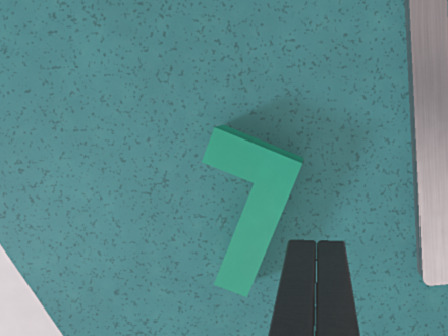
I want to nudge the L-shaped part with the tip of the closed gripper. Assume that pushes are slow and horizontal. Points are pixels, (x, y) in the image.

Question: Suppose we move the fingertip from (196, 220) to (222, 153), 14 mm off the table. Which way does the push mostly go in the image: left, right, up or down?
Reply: up

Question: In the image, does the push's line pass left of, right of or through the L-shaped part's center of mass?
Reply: Left of it

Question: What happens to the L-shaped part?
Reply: It slides, and turns clockwise by about 15° (seen from above).
